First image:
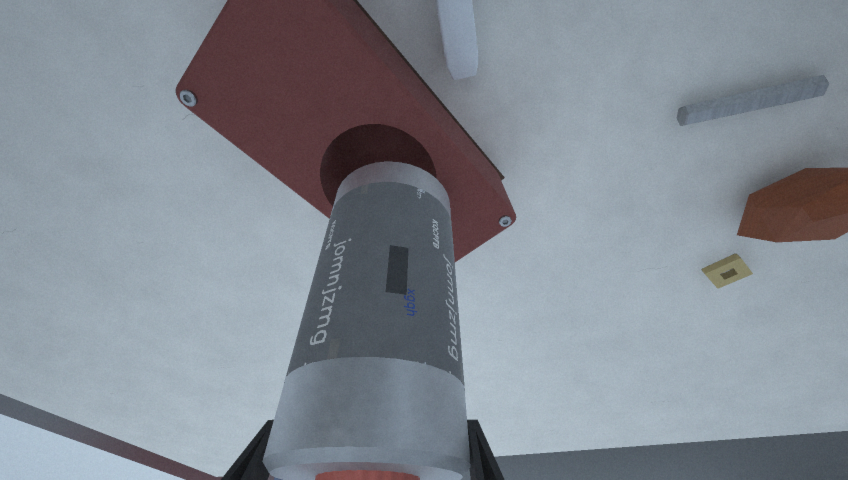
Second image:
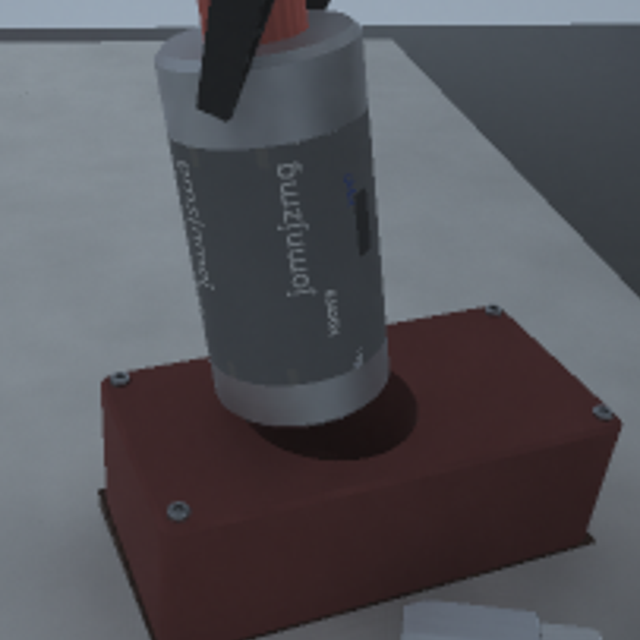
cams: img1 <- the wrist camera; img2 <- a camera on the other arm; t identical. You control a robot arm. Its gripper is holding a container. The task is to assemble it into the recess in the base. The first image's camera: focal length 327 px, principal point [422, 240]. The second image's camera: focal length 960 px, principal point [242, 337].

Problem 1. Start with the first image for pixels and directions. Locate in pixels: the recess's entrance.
[378, 182]
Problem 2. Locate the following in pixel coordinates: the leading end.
[393, 206]
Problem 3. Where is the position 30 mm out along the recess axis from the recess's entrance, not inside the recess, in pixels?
[369, 221]
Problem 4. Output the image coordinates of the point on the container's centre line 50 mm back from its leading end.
[383, 313]
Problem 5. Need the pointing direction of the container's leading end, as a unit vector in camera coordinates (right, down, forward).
[0.00, -0.74, 0.67]
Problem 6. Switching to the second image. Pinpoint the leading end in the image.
[302, 380]
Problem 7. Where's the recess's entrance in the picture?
[328, 401]
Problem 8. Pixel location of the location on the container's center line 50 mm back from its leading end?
[279, 208]
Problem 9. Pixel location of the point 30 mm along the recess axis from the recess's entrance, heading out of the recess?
[338, 309]
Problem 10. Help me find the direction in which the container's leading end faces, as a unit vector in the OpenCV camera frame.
[0.14, 0.86, 0.49]
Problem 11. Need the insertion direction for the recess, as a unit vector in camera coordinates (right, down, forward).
[-0.04, 0.83, 0.56]
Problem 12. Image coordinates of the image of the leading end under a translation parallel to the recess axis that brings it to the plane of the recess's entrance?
[299, 409]
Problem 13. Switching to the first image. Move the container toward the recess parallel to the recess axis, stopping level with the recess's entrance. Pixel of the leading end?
[395, 195]
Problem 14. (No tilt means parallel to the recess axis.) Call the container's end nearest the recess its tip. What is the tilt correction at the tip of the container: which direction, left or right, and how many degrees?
Right, 2°
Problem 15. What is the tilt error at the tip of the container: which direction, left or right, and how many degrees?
Left, 2°
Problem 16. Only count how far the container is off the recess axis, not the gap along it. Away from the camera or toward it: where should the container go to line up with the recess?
Toward it
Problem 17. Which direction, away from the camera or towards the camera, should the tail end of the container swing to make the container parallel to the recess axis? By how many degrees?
Towards, 11 degrees
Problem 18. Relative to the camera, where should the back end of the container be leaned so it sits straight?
Toward the camera
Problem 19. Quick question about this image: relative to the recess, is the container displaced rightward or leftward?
It's displaced rightward.
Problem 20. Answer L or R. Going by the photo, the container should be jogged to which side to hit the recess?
L
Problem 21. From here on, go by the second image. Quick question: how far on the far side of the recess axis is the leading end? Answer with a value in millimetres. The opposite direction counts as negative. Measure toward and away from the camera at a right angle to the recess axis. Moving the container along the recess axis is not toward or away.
-5.0
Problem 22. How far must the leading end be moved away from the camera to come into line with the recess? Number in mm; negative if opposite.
5.0
